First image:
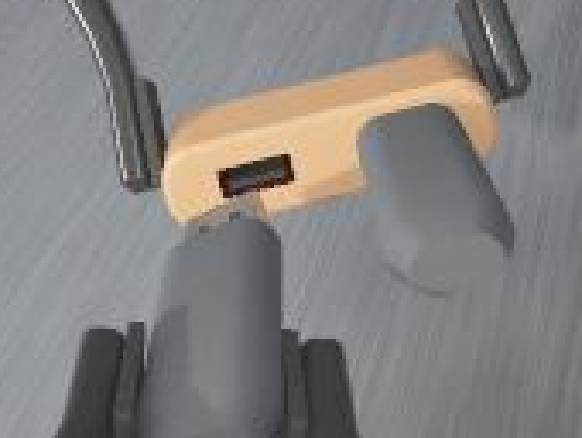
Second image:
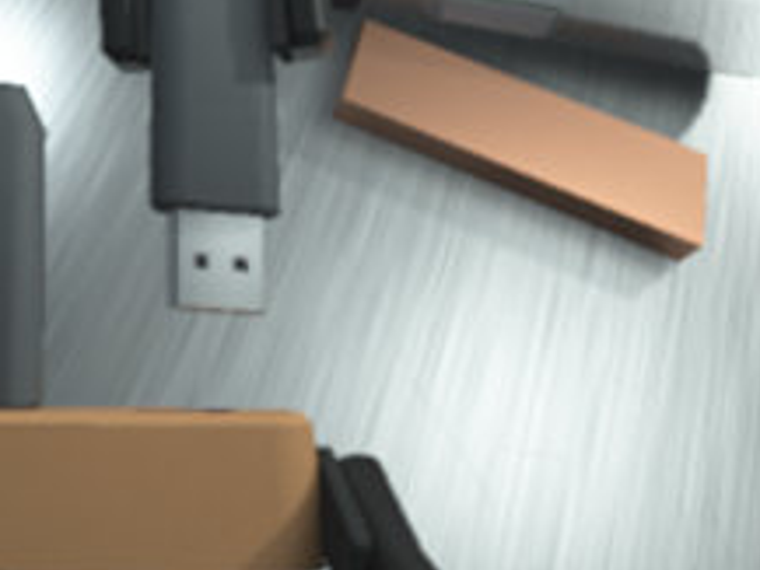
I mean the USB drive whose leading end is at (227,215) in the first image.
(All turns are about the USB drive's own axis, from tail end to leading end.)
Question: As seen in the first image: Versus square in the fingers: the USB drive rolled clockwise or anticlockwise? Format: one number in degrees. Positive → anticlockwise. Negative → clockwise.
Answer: 29
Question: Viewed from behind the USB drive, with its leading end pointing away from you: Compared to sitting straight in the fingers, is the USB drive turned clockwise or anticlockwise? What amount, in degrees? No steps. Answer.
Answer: Anticlockwise, 29°
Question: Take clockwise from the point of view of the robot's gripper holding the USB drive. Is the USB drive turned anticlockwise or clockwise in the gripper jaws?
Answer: Anticlockwise
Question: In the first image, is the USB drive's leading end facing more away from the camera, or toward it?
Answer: Away
